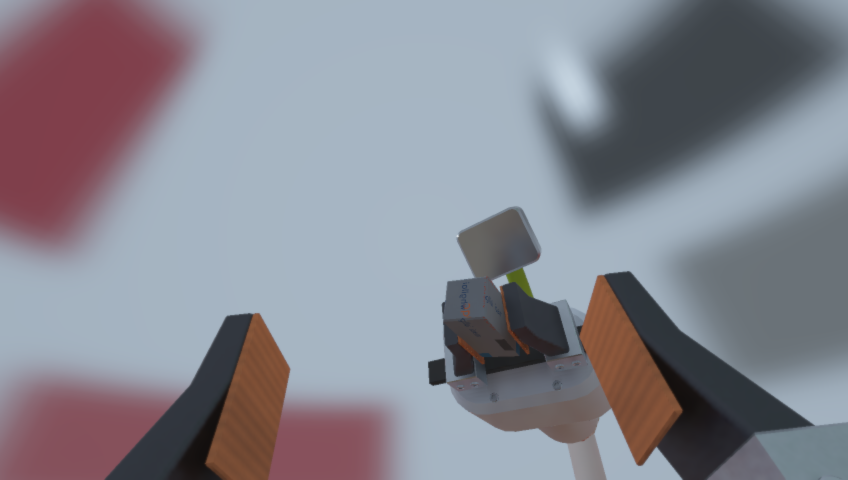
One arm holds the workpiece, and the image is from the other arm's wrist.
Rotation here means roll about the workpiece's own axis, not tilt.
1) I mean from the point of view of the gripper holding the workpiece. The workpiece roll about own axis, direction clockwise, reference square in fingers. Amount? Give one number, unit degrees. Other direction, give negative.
-11

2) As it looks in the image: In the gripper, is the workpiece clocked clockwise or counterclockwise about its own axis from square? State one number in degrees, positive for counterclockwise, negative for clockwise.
-11

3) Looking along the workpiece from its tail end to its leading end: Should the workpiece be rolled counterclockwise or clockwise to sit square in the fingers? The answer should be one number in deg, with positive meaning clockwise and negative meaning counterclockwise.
11

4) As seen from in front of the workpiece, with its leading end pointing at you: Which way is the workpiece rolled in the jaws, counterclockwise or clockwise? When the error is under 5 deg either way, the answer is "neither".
Clockwise
